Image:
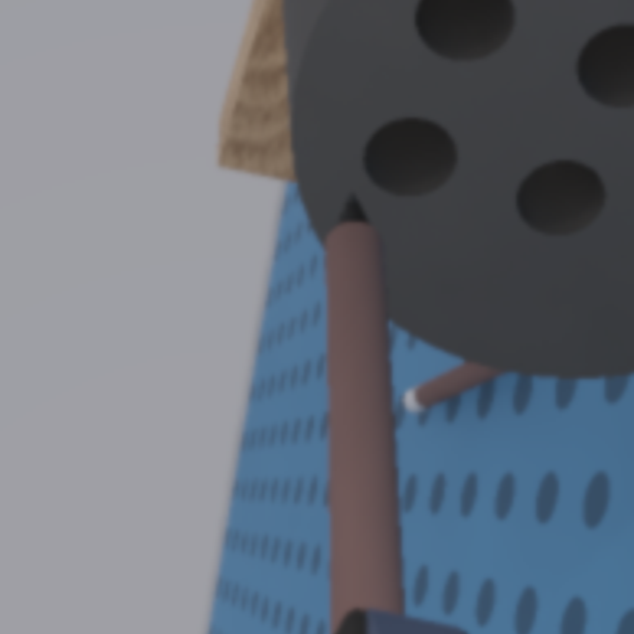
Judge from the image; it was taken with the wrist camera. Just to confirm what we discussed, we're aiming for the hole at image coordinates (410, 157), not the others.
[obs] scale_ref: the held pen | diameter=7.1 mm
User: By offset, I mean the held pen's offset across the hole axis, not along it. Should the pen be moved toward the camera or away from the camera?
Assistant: away from the camera
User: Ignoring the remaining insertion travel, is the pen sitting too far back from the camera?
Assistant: No.
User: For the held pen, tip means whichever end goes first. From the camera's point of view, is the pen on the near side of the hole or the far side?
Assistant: The near side.
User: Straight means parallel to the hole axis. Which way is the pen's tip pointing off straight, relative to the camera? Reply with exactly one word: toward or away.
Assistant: toward
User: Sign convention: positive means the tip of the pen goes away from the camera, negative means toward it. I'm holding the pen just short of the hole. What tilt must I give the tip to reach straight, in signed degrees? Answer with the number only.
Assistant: 3
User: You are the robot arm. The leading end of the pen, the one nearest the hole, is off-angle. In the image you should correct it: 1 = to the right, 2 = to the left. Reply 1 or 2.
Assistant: 2
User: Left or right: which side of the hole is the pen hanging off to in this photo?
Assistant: left
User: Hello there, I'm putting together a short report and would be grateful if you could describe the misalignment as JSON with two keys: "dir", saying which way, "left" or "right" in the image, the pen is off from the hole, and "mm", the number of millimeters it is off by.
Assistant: {"dir": "left", "mm": 8.4}
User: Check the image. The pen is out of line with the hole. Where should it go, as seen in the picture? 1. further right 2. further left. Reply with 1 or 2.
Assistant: 1
